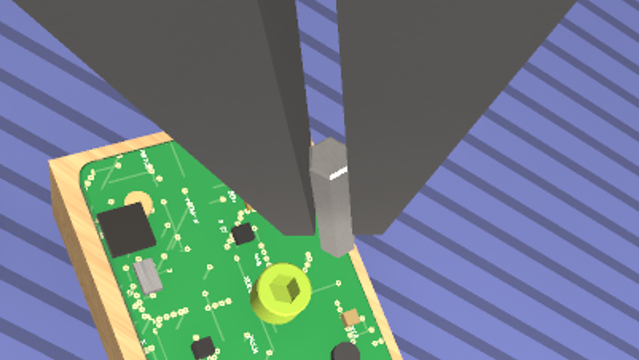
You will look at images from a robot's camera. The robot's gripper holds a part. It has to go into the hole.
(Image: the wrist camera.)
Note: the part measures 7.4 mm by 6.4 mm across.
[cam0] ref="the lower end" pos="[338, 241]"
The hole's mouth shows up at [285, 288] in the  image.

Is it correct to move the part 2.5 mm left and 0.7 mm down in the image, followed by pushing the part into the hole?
No. Swing the part's rear end 18° right, pivoting on its lower end. Roll it 23° counterclockwise, as seen from its rear end. Then make that move, and slide it straight in.
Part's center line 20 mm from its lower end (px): [334, 201]
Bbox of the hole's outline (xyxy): [269, 273, 300, 303]
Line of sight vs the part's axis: 20°
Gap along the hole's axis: 35.7 mm
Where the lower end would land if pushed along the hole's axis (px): [295, 286]
